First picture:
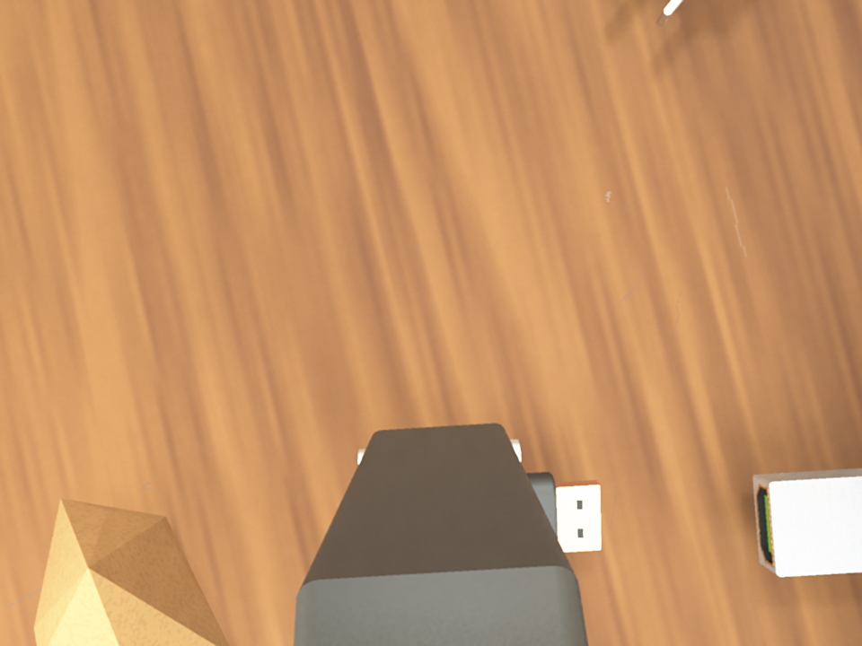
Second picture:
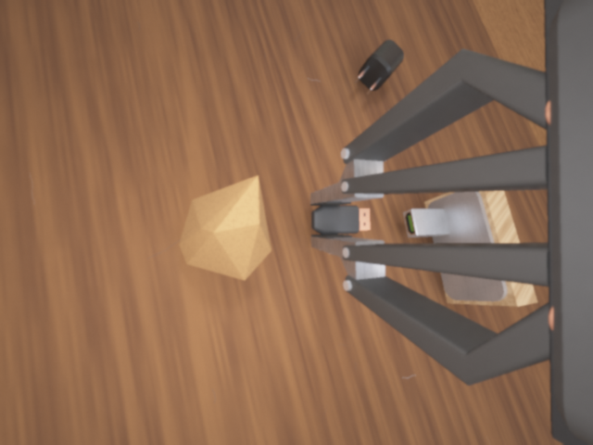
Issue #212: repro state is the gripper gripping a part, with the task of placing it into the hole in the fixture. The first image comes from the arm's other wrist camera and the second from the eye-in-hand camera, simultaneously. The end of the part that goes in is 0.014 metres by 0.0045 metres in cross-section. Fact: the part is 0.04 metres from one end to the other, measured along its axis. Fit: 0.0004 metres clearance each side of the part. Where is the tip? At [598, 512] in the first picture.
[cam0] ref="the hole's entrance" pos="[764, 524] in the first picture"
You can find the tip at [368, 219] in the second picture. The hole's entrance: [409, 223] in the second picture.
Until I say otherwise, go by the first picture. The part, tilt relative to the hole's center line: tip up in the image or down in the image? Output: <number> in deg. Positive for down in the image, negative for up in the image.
0

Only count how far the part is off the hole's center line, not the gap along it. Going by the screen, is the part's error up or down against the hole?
The error is up on the screen.

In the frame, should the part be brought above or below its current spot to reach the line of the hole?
Below

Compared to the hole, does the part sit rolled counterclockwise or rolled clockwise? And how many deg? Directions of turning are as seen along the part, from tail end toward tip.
clockwise, 14°

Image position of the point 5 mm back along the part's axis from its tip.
[574, 514]

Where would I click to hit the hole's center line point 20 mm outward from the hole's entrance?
[664, 530]

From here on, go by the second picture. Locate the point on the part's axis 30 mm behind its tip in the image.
[327, 220]

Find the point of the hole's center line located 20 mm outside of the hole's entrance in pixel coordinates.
[386, 224]

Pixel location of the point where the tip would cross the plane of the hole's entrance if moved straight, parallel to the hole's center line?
[406, 218]

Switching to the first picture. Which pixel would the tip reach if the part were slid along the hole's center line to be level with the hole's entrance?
[759, 503]
